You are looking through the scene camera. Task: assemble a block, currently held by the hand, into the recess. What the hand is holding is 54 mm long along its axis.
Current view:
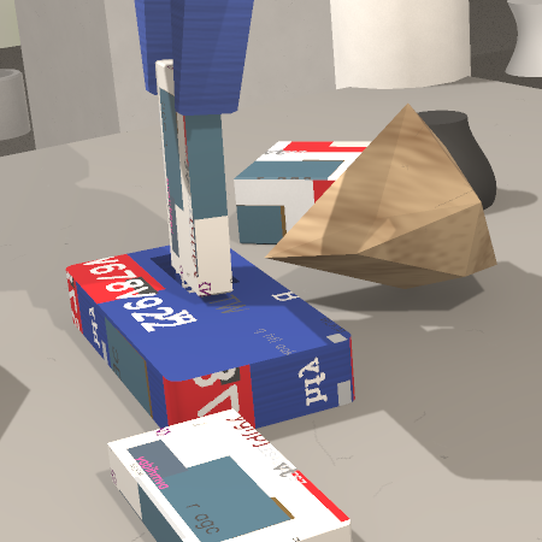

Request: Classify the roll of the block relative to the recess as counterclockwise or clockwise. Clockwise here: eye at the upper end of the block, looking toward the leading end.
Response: Clockwise
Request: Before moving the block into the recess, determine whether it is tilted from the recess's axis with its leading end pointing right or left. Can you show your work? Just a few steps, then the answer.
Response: Leading end at (201, 279)
30 mm back along its center line: (192, 164)
If it were straight, that would be at (189, 165)
The difference has a component of 3.4 px right
At about 4.08 px/mm, that's 3.4 / 4.08 = 0.8 mm
Its upper end leans asin(0.8 / 30) = 2° that way, so its leading end points left
=> Left
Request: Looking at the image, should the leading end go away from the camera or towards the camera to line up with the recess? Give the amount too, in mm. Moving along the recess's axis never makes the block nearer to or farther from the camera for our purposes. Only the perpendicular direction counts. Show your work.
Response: Leading end at (201, 279), recess at (193, 269)
Gap along the axis ≈ 1.8 mm
Pushed straight in, it lands at (202, 286)
Its miss has a component of 17.2 px towards the camera
Scale that way ≈ 1.27 px/mm
Offset = 17.2 / 1.27 = 13.5 mm
=> 13.5 mm away
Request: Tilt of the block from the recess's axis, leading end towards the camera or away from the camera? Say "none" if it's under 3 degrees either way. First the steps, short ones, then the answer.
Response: Leading end at (201, 279)
30 mm back along its center line: (192, 164)
If it were straight, that would be at (189, 165)
The difference has a component of 0.9 px away from the camera
At about 1.0 px/mm, that's 0.9 / 1.0 = 0.9 mm
Its upper end leans asin(0.9 / 30) = 2° that way, so its leading end points towards the camera
=> none
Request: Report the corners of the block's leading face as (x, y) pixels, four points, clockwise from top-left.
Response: (174, 267), (202, 263), (230, 292), (200, 296)
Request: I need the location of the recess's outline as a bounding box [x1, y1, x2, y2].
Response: [149, 248, 240, 293]
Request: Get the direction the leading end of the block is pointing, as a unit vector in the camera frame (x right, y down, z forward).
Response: [0.04, 0.95, 0.30]
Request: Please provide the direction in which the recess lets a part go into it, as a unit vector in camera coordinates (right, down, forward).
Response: [0.06, 0.94, 0.33]
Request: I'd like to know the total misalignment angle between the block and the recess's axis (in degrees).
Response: 2
